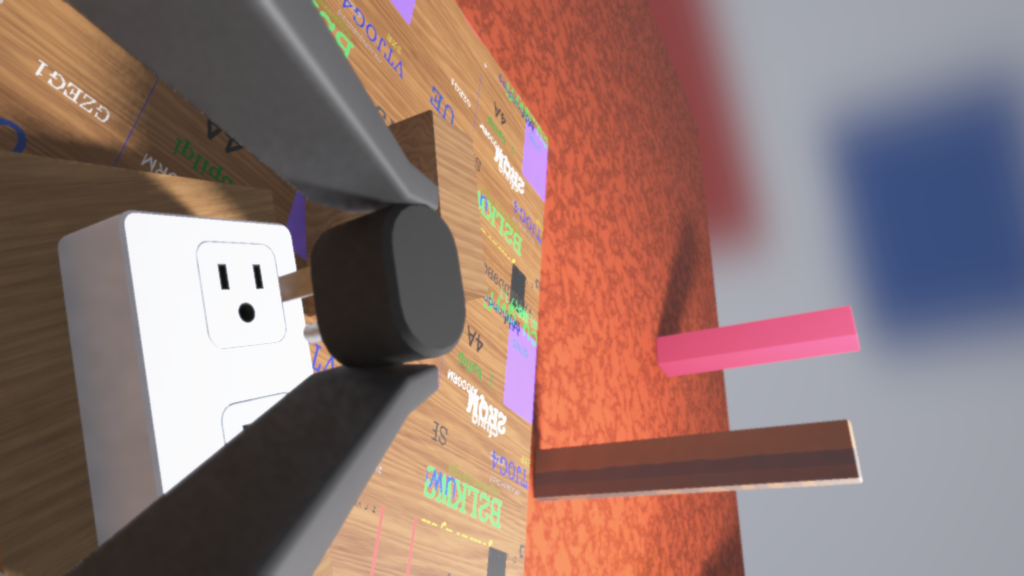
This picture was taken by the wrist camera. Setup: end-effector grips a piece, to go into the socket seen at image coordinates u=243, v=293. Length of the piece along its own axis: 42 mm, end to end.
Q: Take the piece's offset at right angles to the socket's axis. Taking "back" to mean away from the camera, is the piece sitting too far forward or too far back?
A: too far forward
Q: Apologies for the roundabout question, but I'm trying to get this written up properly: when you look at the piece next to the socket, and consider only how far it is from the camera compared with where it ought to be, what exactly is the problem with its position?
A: It's too close to the camera
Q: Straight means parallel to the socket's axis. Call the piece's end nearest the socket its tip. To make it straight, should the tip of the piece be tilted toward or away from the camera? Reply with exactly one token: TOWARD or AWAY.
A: TOWARD
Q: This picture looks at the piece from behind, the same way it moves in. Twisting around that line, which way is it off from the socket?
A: Clockwise.
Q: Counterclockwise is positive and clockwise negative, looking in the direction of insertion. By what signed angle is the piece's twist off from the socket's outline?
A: -2°
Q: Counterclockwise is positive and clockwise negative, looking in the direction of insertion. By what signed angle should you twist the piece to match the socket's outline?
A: +2°
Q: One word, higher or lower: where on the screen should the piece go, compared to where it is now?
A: higher
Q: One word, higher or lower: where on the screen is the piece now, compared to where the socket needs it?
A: lower
